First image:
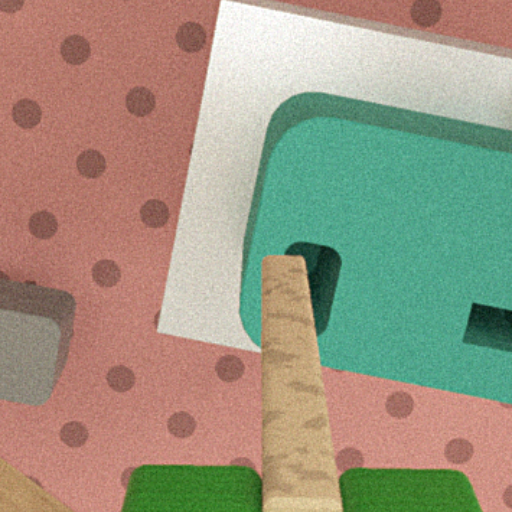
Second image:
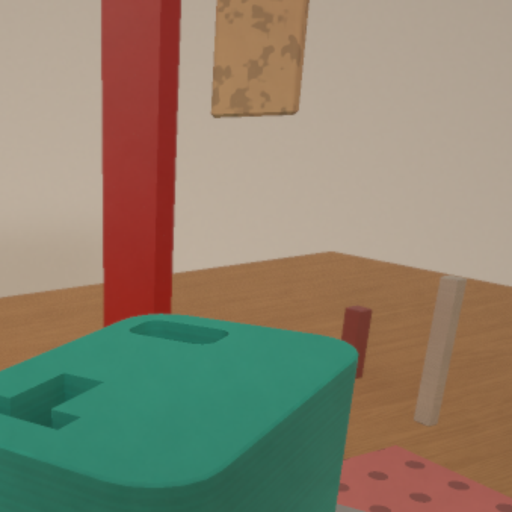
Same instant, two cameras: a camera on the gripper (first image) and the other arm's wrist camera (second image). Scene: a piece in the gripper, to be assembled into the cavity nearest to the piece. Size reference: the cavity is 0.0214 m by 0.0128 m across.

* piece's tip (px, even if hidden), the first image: [282, 298]
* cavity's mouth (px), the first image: [306, 290]
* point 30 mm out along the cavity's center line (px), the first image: [312, 337]
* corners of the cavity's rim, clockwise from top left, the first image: [287, 237], [345, 249], [324, 341], [267, 330]
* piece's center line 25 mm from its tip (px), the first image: [286, 350]
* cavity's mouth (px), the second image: [178, 331]
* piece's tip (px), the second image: [254, 116]
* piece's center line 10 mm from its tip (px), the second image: [258, 59]
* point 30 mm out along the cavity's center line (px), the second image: [183, 190]
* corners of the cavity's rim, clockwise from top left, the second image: [122, 331], [152, 318], [235, 331], [208, 346]
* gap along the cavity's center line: 43.5 mm
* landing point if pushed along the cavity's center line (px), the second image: [238, 329]
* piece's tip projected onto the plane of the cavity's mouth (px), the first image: [278, 236]
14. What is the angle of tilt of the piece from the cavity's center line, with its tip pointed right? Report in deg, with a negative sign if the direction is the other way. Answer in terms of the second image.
0
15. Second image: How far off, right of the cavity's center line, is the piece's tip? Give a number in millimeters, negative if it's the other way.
13.2
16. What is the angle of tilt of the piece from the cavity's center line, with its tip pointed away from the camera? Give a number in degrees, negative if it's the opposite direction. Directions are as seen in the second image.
0
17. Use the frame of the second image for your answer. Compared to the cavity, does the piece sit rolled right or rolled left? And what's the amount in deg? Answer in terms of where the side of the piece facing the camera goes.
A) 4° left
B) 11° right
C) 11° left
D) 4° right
B
